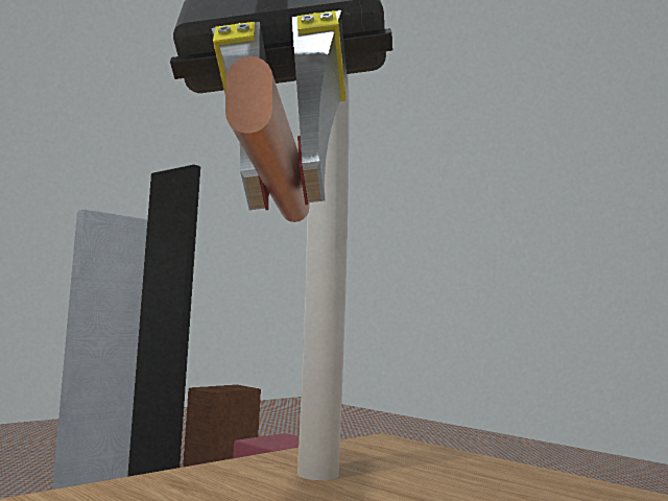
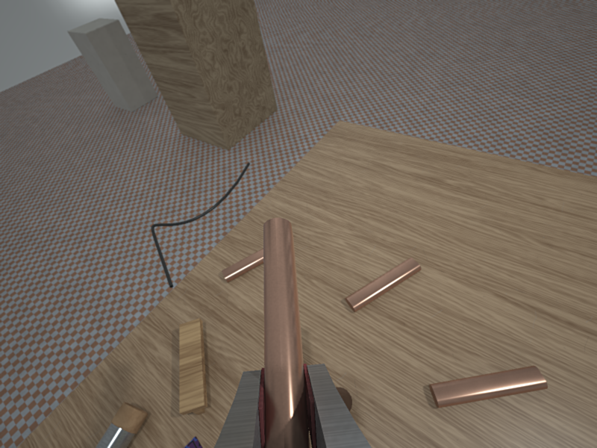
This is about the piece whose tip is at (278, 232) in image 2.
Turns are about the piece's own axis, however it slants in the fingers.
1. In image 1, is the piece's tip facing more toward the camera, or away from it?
toward
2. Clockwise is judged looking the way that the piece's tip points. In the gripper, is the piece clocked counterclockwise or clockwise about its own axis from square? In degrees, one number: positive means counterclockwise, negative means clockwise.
5.9
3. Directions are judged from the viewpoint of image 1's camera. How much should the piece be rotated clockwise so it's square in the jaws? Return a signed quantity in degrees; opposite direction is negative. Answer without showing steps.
-5.9
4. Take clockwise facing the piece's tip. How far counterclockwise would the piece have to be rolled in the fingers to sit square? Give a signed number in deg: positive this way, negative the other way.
5.9
